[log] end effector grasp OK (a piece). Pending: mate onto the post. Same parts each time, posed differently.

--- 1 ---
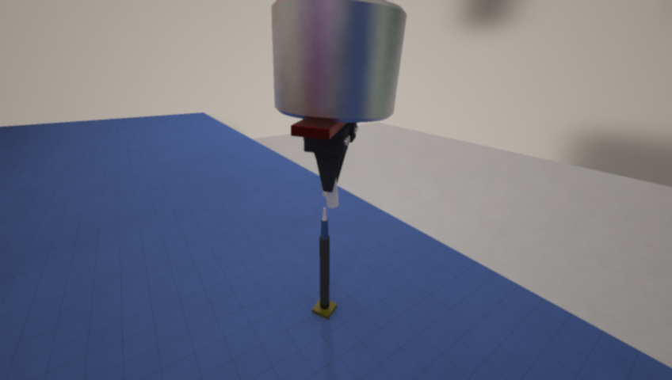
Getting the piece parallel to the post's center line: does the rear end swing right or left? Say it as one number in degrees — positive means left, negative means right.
-6
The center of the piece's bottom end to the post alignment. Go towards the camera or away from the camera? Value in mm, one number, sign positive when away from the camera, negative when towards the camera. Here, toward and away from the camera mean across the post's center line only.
-4.2

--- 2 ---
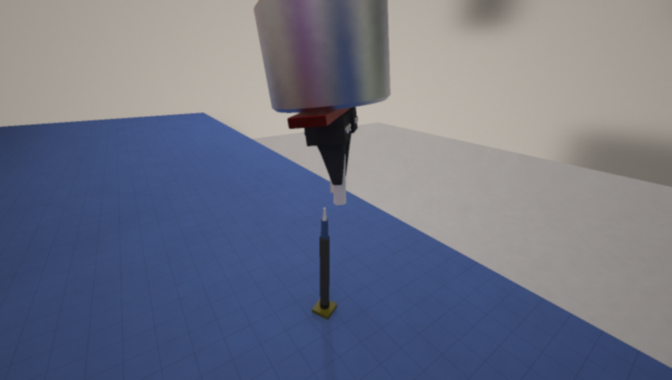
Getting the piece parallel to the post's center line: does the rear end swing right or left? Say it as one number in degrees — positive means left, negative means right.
-2
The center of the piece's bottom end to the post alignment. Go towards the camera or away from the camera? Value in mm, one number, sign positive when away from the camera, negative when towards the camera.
2.5

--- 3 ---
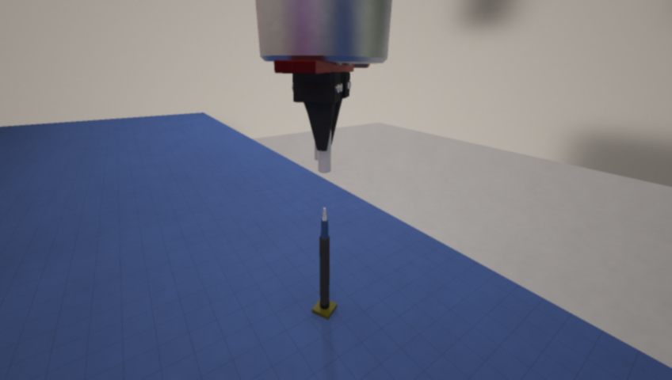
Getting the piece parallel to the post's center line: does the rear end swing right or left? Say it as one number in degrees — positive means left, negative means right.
0
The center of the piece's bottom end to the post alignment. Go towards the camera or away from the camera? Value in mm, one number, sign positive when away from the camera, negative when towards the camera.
0.0

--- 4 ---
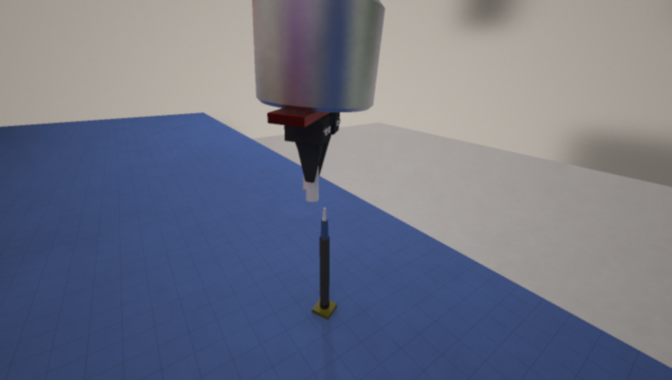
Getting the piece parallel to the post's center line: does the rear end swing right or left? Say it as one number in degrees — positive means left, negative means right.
1
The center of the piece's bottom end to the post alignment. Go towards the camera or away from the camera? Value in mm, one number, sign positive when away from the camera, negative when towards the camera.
-3.9

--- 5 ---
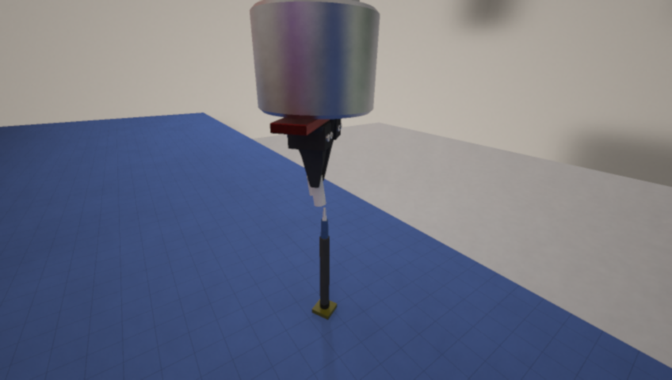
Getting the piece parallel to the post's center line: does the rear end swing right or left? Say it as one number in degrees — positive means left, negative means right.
-8
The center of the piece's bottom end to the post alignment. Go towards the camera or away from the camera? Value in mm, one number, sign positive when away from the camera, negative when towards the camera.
-5.3

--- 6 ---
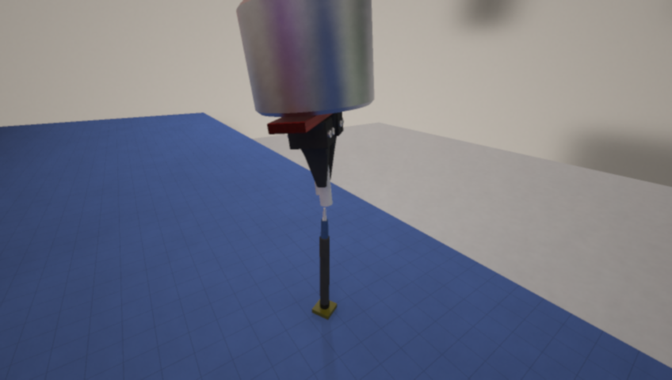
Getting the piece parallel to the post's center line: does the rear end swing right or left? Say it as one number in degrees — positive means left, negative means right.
-6
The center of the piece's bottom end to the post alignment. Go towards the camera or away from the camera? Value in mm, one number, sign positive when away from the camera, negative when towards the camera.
0.4

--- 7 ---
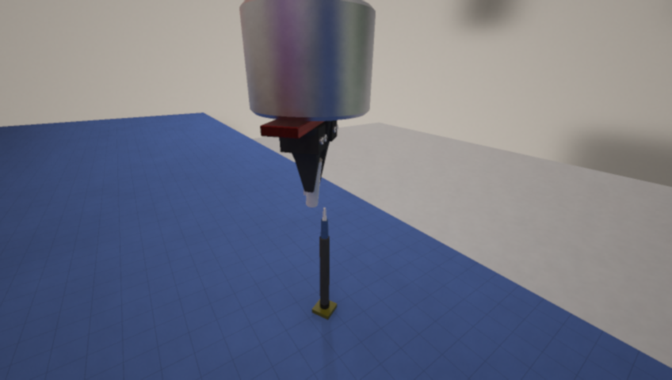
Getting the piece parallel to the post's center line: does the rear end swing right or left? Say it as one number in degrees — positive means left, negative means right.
5
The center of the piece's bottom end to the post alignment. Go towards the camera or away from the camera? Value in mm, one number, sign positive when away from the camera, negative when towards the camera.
-5.6

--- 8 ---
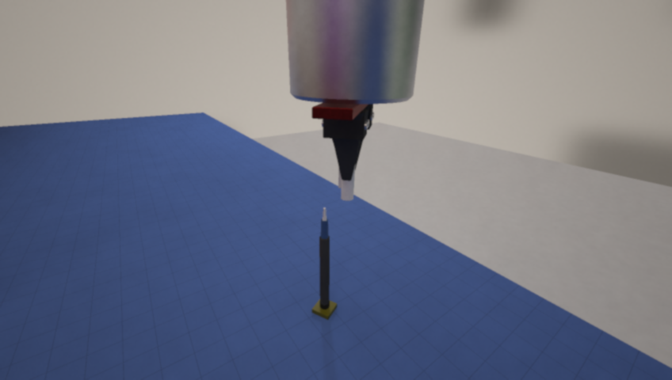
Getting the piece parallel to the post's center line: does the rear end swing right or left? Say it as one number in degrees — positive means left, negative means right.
1
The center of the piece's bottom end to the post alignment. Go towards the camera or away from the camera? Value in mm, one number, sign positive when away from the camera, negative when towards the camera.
3.6
